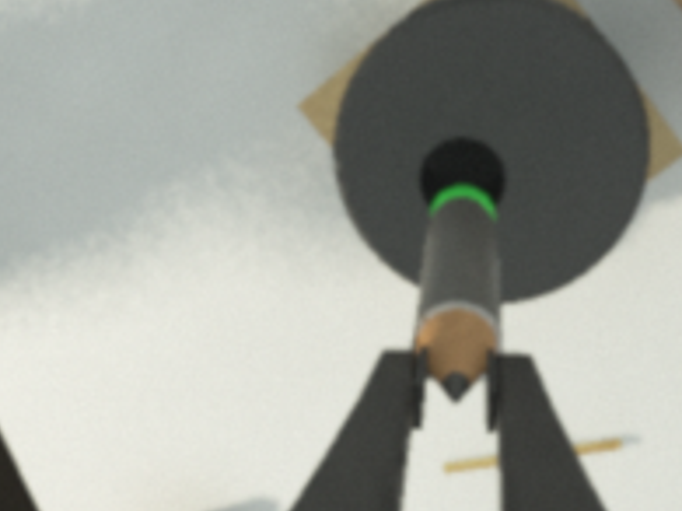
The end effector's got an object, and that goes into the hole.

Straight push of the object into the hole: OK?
Yes. It's lined up and straight, so slide it straight in.
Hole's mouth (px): (462, 180)
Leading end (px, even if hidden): (462, 217)
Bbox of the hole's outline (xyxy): [418, 137, 506, 223]
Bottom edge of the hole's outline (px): (461, 223)
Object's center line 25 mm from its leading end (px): (460, 252)
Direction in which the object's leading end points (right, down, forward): [0.06, -0.32, 0.95]
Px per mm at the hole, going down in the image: 4.5
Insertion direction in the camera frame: [0.08, -0.32, 0.94]
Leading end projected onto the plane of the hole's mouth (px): (466, 188)
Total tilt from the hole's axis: 1 degree
